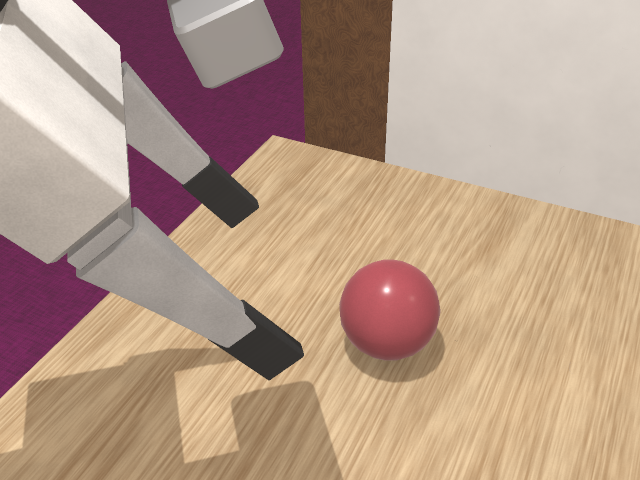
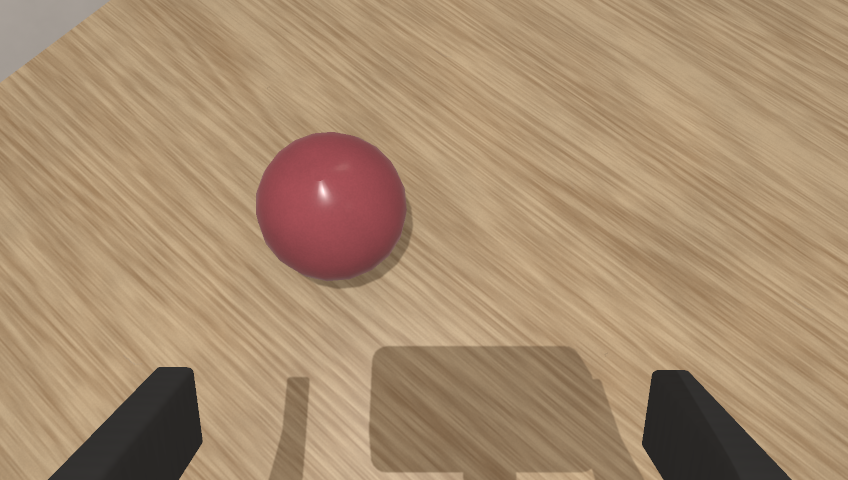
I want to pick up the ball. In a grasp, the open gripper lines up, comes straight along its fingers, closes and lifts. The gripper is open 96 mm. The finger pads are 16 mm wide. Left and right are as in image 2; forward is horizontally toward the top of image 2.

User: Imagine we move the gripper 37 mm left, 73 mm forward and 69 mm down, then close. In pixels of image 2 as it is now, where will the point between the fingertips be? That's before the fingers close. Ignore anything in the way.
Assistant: [327, 212]

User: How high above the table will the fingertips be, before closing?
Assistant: 36 mm

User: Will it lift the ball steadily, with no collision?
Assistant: Yes.
